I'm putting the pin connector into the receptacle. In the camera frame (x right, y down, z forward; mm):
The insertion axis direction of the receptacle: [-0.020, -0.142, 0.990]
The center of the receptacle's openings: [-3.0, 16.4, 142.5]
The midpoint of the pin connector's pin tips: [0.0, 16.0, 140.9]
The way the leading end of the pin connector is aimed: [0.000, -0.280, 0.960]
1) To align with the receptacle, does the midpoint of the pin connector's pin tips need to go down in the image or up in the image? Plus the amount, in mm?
Down, 1 mm

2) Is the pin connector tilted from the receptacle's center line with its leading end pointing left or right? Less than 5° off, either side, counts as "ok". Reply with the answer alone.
ok

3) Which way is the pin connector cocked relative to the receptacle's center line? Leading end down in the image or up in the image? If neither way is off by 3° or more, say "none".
Up

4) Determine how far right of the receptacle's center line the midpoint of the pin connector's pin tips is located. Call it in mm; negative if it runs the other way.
3
